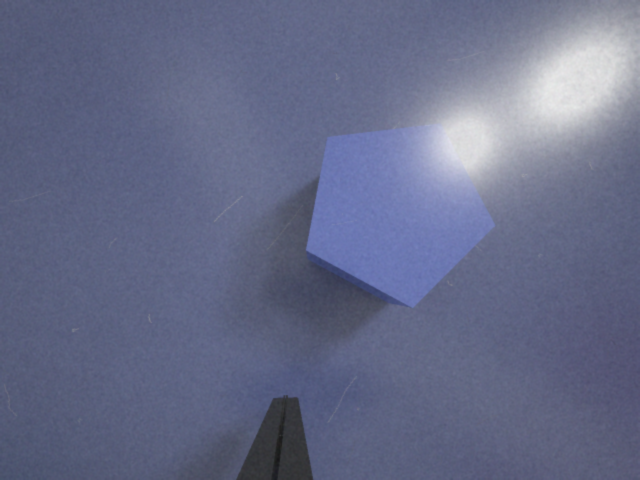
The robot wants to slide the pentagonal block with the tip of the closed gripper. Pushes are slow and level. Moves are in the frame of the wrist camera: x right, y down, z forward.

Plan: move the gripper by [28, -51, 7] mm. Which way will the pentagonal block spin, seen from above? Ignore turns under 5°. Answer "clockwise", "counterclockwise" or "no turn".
no turn

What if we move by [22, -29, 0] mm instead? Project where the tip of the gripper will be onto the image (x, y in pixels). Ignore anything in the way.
[351, 325]

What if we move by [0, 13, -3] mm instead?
[285, 450]

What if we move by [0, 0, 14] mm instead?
[289, 392]

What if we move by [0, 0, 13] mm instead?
[289, 393]

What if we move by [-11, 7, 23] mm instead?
[263, 400]

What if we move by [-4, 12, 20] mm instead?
[281, 416]
